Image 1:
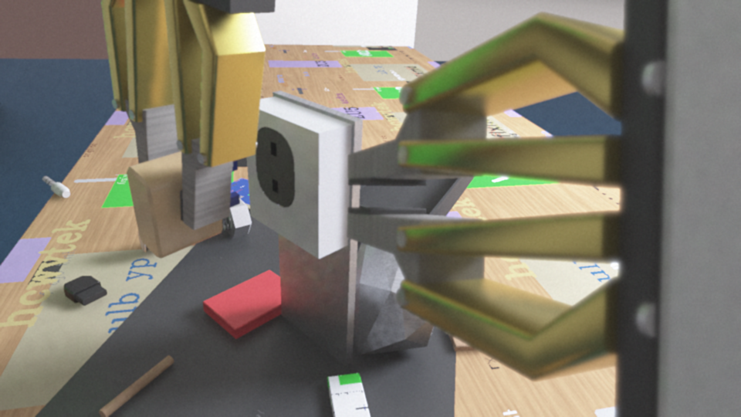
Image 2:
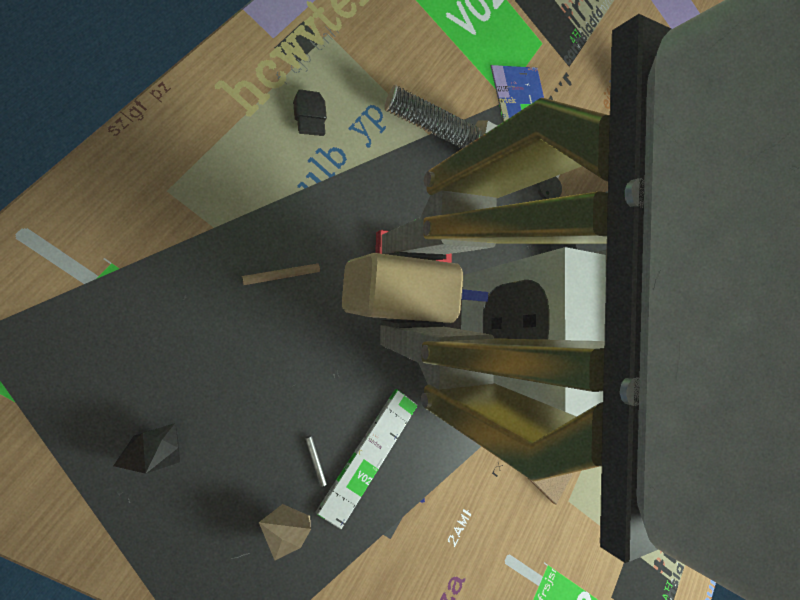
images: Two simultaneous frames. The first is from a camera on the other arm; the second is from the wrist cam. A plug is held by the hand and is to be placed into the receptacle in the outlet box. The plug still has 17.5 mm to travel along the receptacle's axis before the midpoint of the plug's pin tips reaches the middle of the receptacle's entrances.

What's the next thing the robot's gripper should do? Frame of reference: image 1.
Swing the plug's back end 3° toward the top of the picture, pivoting on its leading end. Twist it 7° anticlockwise, as seen from its back end. Move the plug 0.7 mm toward the top of the picture and 12.1 mm nearer to the camera. Then guide it straight in.

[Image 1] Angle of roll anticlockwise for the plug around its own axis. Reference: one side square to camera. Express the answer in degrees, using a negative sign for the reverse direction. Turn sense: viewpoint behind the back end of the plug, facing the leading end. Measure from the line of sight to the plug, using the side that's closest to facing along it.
-36
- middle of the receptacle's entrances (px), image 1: [274, 167]
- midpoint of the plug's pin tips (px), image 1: [237, 180]
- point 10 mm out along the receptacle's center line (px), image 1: [259, 172]
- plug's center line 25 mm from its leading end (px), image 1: [195, 195]
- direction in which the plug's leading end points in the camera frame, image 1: [0.70, -0.35, 0.63]
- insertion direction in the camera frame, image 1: [0.70, -0.30, 0.65]
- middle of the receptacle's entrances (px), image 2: [512, 322]
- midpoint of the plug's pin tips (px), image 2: [471, 296]
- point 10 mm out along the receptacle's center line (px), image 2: [493, 320]
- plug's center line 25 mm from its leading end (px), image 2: [419, 291]
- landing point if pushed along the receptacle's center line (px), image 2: [503, 300]
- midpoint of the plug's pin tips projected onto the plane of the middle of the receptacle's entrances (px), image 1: [263, 172]
